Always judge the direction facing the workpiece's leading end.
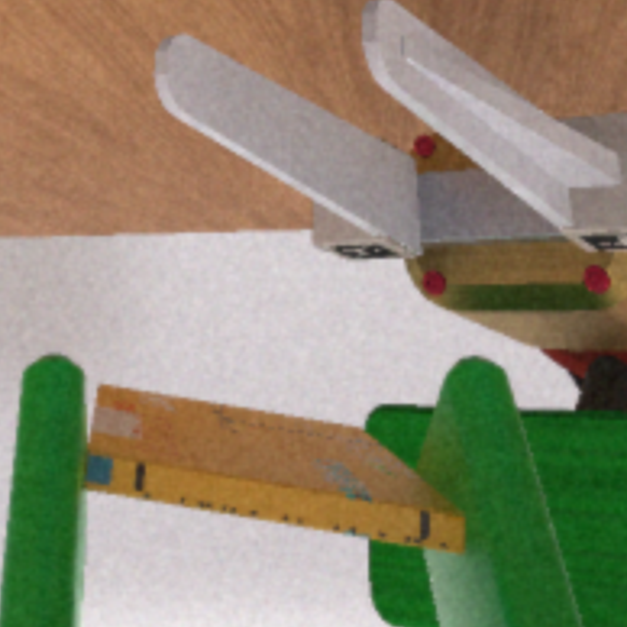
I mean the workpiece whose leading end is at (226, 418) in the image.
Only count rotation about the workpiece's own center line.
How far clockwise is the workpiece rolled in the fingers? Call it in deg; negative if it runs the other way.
-8
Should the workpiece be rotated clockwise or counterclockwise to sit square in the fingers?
Clockwise
